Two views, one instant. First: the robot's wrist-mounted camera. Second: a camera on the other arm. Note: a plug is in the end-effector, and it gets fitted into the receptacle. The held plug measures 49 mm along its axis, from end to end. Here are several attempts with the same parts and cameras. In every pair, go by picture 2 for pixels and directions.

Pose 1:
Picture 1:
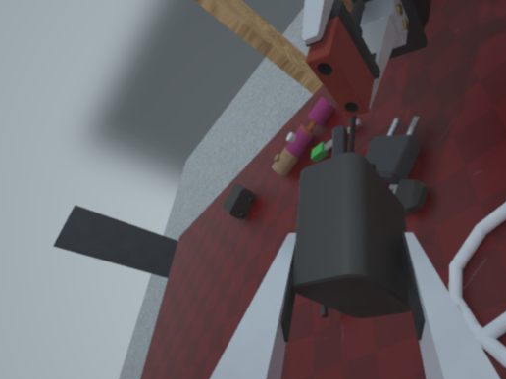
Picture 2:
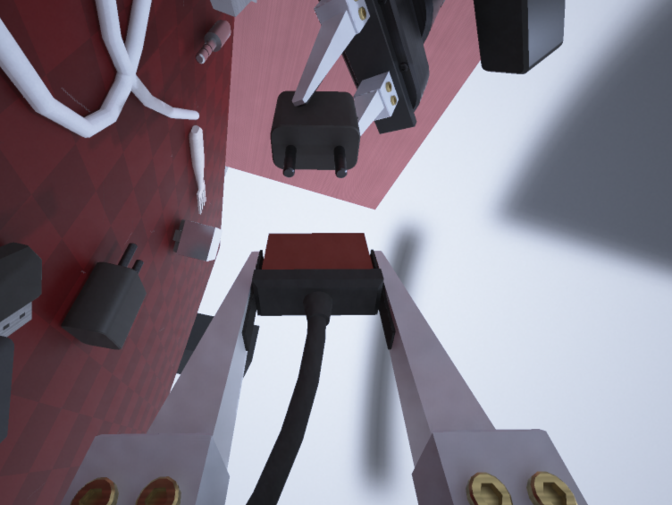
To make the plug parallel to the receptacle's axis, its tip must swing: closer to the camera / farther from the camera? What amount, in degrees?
Closer, 11°
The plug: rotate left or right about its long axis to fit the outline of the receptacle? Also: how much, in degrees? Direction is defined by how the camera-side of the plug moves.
Left, 1°
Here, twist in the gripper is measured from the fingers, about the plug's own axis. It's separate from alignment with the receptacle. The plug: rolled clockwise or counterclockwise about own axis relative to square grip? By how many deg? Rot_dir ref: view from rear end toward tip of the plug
Counterclockwise, 30°
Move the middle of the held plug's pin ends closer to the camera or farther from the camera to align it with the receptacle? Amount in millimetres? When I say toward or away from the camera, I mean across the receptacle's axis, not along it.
Farther, 11 mm
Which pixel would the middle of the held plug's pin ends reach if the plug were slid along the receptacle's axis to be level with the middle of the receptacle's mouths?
[316, 212]

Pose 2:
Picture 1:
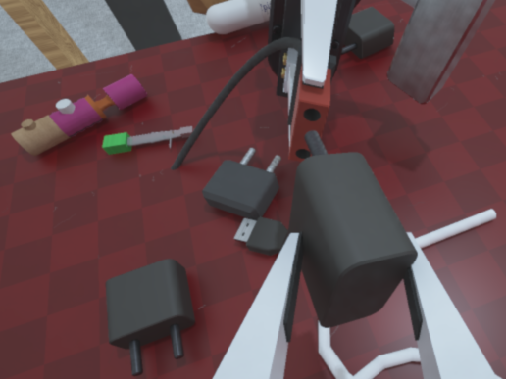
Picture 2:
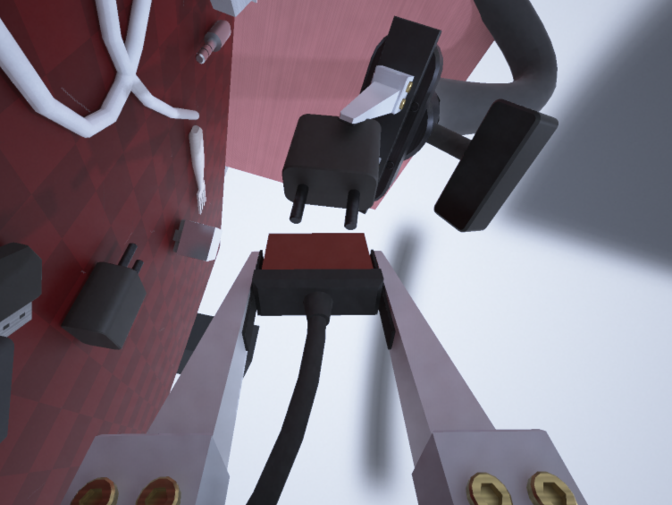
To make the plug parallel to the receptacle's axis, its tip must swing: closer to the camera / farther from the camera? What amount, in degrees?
Closer, 18°
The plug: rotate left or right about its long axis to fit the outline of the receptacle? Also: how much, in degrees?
Left, 1°
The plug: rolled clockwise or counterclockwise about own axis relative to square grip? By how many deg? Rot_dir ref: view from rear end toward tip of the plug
Clockwise, 13°
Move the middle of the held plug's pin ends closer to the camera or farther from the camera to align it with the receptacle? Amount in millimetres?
0 mm
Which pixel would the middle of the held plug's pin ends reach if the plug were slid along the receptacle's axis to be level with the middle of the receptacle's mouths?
[323, 244]

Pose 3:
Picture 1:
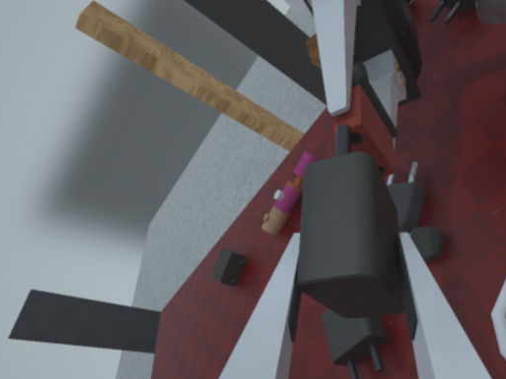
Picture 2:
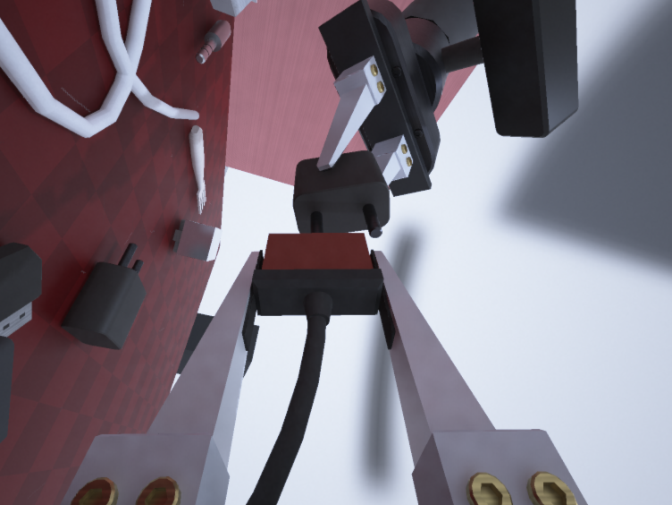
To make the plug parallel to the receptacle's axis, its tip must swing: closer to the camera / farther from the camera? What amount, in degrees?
0°
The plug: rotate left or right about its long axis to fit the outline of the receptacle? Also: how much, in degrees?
Right, 9°
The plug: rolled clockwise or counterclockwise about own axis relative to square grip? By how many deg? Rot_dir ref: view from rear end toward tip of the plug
Counterclockwise, 20°
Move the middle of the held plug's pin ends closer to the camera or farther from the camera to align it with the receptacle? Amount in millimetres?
Closer, 1 mm
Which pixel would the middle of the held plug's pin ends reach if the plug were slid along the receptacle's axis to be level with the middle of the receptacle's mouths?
[347, 245]

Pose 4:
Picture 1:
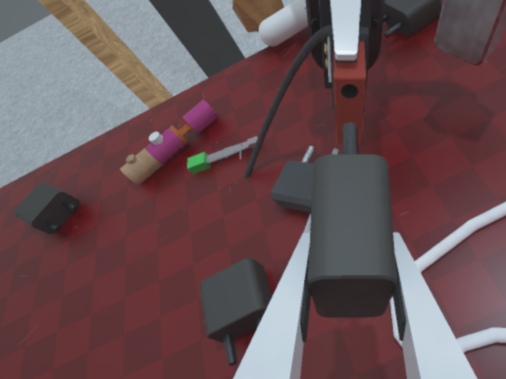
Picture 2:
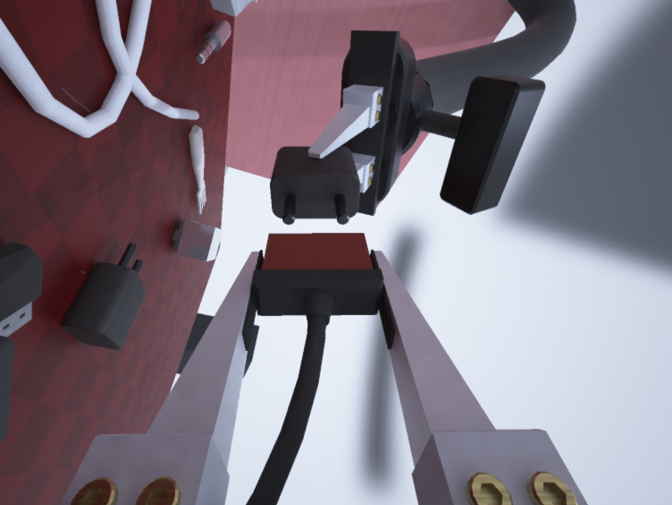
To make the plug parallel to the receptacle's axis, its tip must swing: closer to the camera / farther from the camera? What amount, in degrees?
0°
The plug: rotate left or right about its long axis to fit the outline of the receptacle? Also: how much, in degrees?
0°
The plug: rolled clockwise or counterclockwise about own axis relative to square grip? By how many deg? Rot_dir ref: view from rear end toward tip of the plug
0°
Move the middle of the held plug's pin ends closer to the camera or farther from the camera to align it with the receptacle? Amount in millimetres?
0 mm
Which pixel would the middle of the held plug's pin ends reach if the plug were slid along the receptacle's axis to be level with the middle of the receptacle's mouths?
[316, 245]
